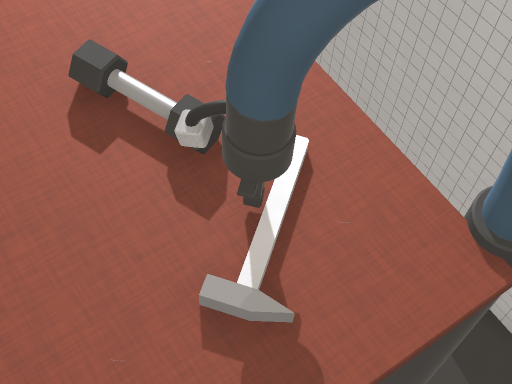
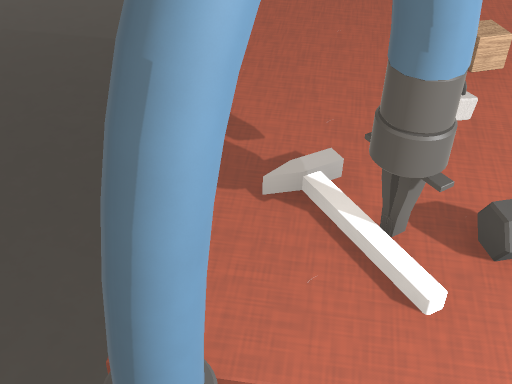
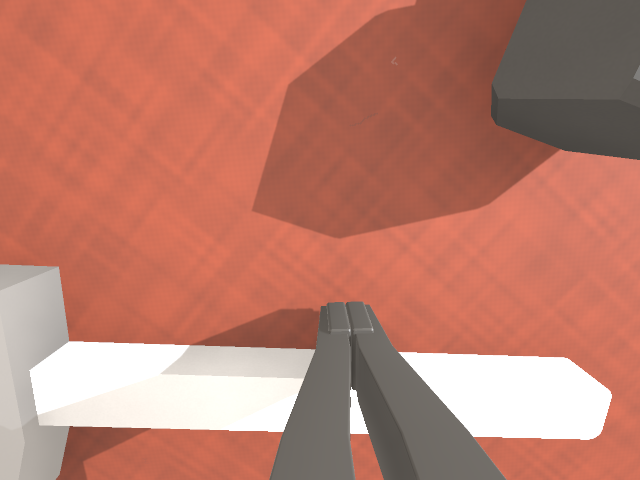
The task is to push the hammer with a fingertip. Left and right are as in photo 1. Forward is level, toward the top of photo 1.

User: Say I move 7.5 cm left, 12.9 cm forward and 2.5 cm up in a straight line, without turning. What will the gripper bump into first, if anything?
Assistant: The dumbbell
